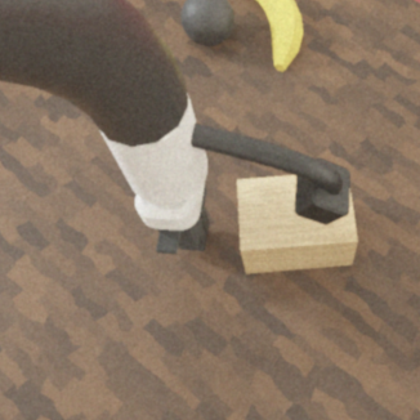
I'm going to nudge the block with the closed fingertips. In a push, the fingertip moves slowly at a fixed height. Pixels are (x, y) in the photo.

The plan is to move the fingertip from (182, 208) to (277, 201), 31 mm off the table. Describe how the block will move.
It slides, and turns clockwise by about 20° (seen from above).
